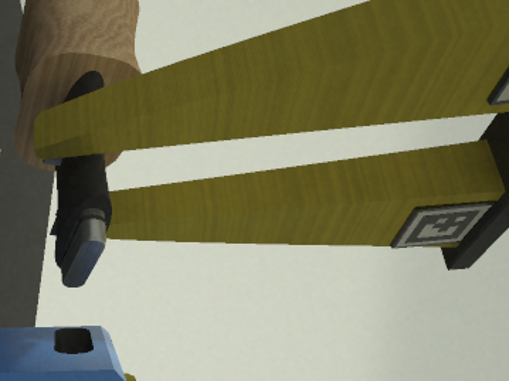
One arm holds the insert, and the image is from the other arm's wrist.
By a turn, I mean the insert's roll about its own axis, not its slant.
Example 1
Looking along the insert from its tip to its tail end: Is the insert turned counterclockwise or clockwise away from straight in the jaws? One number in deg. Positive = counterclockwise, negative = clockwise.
-23

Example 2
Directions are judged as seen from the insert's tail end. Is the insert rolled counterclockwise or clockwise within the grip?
counterclockwise

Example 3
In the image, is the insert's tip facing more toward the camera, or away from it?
toward
